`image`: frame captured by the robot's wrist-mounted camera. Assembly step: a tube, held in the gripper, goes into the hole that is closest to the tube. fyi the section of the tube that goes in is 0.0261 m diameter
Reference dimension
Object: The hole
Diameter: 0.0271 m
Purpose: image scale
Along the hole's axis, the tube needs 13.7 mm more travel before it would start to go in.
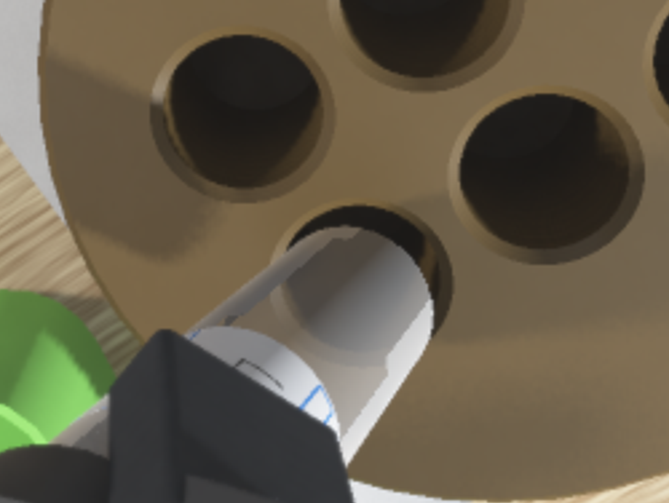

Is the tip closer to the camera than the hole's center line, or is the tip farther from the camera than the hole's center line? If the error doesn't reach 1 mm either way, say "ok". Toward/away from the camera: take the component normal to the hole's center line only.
closer
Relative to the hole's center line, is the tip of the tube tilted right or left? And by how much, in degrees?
right, 15.1°
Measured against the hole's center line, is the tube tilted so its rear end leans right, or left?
left
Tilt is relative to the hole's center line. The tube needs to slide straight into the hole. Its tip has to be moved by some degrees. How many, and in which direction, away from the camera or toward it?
8.4 degrees, toward the camera.
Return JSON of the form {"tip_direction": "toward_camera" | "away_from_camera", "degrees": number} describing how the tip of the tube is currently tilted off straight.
{"tip_direction": "away_from_camera", "degrees": 8.4}
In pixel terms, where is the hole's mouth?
(359, 283)
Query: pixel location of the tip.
(352, 304)
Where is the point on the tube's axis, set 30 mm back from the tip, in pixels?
(298, 362)
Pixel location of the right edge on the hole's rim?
(441, 281)
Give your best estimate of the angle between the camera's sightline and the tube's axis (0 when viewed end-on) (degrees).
21.7°
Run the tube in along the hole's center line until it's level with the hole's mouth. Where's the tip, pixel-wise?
(350, 271)
